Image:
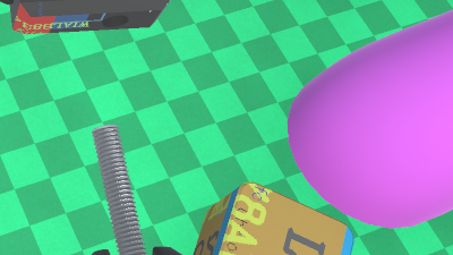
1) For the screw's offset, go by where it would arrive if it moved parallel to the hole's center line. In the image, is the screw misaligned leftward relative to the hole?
Yes

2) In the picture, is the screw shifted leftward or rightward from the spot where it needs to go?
It's shifted leftward.

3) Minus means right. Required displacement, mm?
-5.9 mm

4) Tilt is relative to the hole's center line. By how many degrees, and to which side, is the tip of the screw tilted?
3° to the left
